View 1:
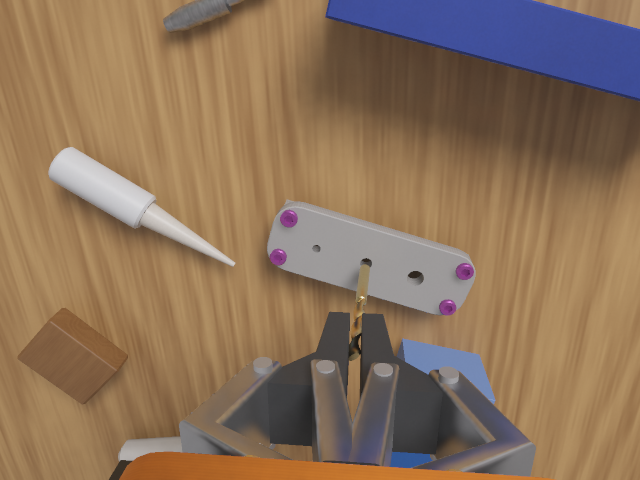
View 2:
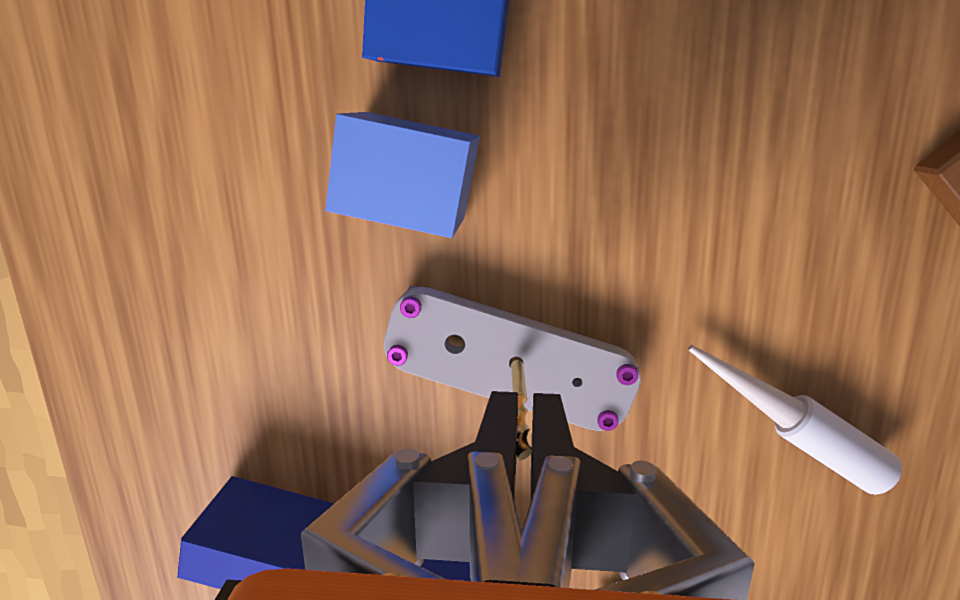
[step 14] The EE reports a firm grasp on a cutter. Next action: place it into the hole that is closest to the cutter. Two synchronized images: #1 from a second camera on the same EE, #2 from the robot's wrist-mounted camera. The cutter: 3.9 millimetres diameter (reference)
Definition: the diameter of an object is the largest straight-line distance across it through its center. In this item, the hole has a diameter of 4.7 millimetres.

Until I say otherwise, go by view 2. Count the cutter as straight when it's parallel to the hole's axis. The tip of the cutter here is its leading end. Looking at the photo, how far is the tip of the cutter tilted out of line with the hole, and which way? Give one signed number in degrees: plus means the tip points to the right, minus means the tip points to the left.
-3°

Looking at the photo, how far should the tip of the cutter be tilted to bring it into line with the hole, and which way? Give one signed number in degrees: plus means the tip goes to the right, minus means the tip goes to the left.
3°

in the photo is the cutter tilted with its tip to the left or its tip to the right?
left

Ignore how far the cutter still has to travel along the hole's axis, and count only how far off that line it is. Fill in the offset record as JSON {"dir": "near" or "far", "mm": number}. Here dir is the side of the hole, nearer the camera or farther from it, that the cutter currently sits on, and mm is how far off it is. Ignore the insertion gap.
{"dir": "near", "mm": 0.7}

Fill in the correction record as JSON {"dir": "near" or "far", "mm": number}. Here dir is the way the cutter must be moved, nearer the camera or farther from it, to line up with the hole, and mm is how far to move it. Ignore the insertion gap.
{"dir": "far", "mm": 0.7}

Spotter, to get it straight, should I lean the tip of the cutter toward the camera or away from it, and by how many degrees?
Toward the camera, 2°
